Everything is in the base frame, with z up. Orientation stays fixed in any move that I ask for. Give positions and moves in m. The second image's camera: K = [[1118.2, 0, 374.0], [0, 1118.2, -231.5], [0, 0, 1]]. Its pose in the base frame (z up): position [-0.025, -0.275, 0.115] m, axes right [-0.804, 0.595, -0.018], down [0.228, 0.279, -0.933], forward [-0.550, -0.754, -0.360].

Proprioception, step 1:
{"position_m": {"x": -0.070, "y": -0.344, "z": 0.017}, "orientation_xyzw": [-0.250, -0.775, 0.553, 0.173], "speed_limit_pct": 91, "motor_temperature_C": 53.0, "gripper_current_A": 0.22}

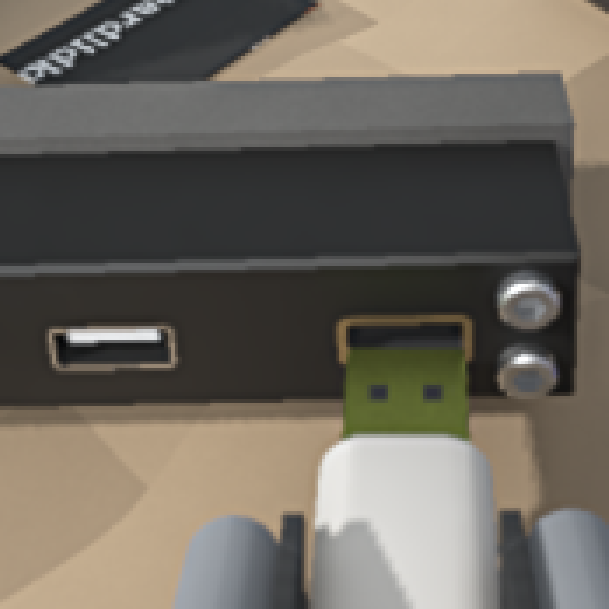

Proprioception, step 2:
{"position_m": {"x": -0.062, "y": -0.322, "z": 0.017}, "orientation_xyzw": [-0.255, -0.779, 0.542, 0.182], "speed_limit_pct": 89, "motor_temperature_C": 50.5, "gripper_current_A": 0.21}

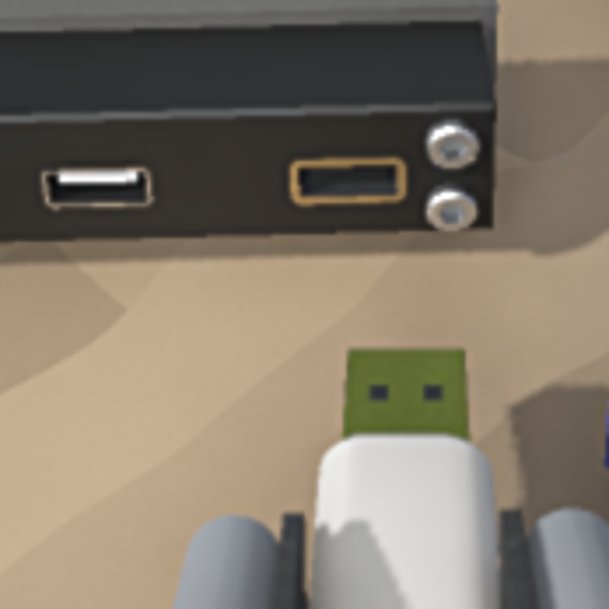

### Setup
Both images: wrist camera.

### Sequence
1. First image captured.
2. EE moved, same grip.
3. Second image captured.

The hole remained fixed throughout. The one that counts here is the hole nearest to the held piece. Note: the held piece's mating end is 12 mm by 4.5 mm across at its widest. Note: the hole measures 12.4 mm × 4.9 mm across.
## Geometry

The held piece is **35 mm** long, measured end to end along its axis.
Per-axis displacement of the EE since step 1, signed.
{"x": 0.008, "y": 0.022, "z": 0.000}
